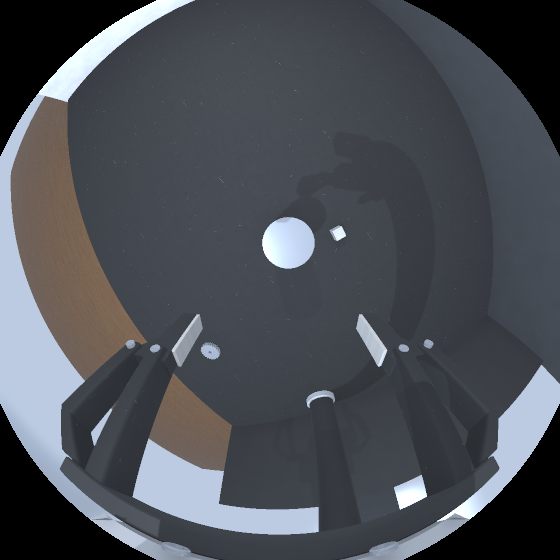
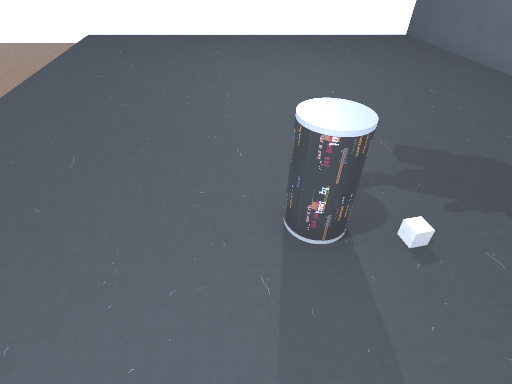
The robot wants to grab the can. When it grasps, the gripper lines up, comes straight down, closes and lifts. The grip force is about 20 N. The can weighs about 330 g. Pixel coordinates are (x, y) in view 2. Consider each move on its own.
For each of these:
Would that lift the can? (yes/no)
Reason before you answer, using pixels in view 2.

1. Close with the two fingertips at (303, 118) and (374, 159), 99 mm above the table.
Way in: clear.
The fingers overlap it by 23 mm from their tips.
Width at the pads: 65 mm
Once gripped, the pads press on it head-on.
Weight: about 330 g
Center of mass: (324, 173), 5 mm horizontally from the middle of where it's gripped
The pads can hold that.
Answer: yes

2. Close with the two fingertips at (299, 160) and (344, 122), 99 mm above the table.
Way in: clear.
The fingers overlap it by 23 mm from their tips.
Width at the pads: 66 mm
Once gripped, the pads press on it head-on.
Weight: about 330 g
Center of mass: (324, 173), 4 mm horizontally from the middle of where it's gripped
The pads can hold that.
Answer: yes

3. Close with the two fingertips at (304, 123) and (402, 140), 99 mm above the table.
Way in: a finger hits the can at (305, 101).
Answer: no

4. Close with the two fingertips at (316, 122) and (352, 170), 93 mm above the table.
Way in: clear.
The fingers overlap it by 29 mm from their tips.
Width at the pads: 65 mm
Once gripped, the pads press on it head-on.
Weight: about 330 g
Center of mass: (324, 173), 2 mm horizontally from the middle of where it's gripped
The pads can hold that.
Answer: yes

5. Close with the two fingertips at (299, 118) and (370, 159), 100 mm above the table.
Way in: clear.
The fingers overlap it by 22 mm from their tips.
Width at the pads: 65 mm
Once gripped, the pads press on it head-on.
Weight: about 330 g
Center of mass: (324, 173), 1 mm horizontally from the middle of where it's gripped
The pads can hold that.
Answer: yes

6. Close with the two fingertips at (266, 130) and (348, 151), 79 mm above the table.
Way in: a finger hits the can at (359, 109).
Answer: no
